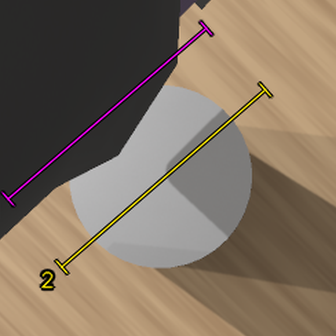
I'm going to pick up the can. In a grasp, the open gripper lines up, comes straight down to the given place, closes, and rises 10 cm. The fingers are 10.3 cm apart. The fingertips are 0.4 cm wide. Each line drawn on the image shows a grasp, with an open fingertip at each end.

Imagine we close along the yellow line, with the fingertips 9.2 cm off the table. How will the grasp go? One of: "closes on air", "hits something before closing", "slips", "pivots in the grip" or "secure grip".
secure grip
